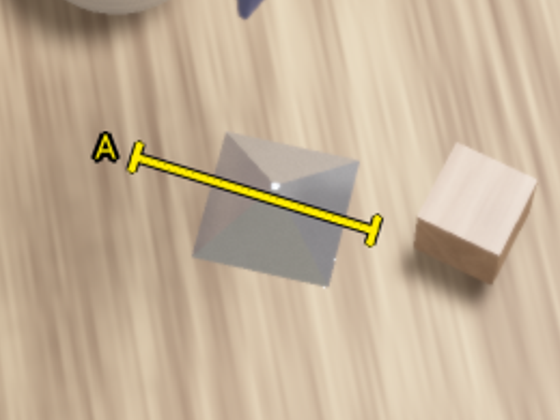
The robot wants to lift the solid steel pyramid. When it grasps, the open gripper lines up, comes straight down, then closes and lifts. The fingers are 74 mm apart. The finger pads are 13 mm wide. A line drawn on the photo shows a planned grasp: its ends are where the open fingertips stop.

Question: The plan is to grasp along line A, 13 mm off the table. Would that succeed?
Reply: No
